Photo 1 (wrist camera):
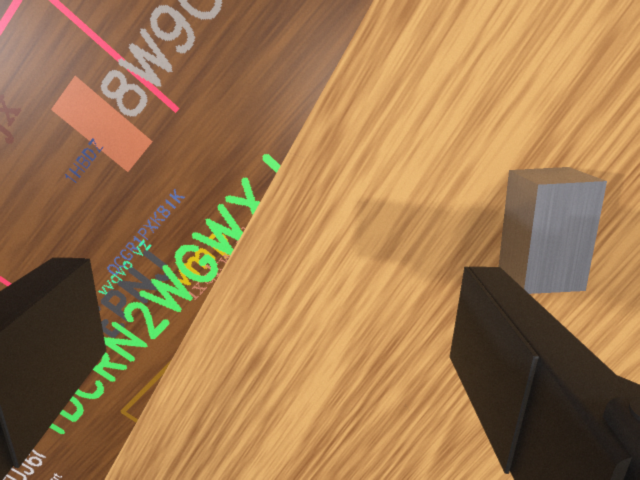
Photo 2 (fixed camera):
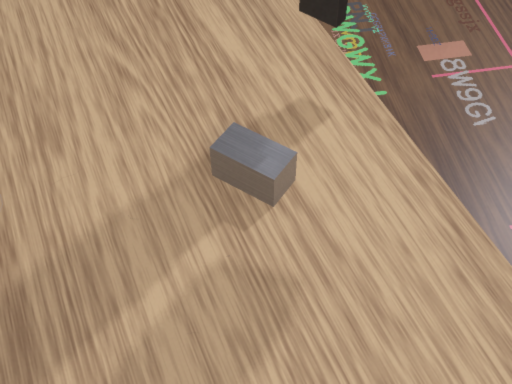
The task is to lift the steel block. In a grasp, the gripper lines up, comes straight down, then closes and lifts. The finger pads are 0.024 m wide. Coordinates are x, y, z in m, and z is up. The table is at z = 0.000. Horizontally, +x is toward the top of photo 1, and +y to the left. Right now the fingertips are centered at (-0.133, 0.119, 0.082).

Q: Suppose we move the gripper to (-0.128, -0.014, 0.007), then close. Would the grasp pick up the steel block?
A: No
